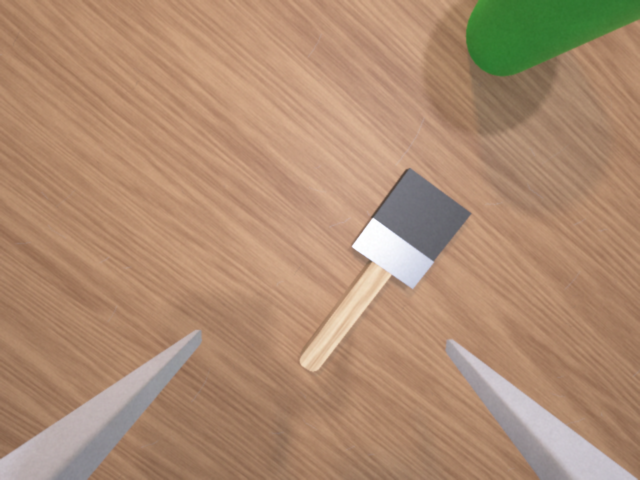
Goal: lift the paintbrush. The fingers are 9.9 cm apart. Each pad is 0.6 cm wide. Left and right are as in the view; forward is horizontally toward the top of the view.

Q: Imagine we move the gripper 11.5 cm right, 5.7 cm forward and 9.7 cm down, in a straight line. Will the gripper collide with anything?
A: No.

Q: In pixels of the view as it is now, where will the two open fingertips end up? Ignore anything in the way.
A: (415, 196) and (556, 199)
